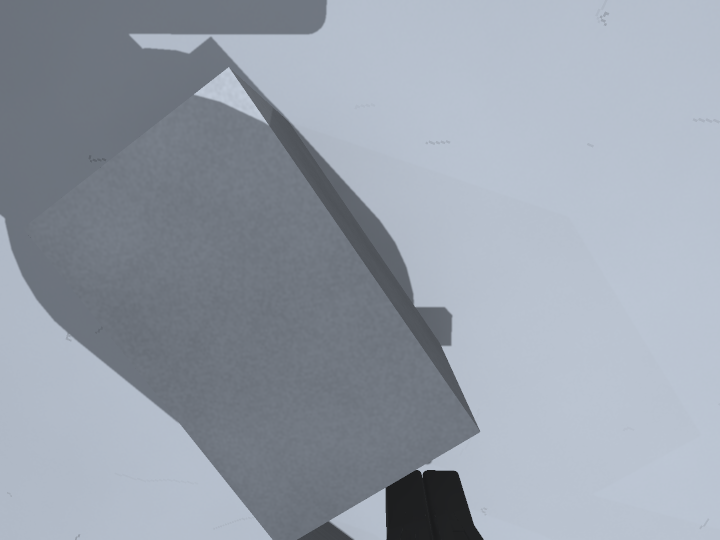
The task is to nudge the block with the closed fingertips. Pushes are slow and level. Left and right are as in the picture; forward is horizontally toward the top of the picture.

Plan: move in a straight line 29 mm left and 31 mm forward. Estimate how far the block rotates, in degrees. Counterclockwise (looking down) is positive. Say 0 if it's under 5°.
-20
